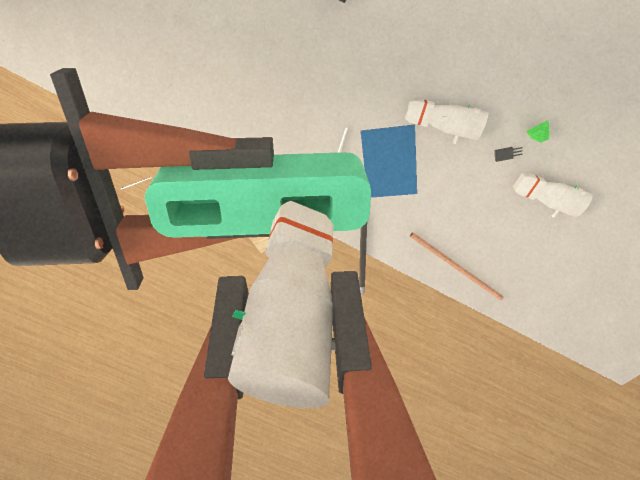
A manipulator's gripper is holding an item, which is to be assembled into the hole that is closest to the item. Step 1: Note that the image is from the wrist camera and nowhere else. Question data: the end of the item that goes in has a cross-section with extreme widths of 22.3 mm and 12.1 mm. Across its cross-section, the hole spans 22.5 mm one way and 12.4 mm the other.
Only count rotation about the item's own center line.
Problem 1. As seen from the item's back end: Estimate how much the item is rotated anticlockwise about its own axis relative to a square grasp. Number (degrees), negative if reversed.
-25
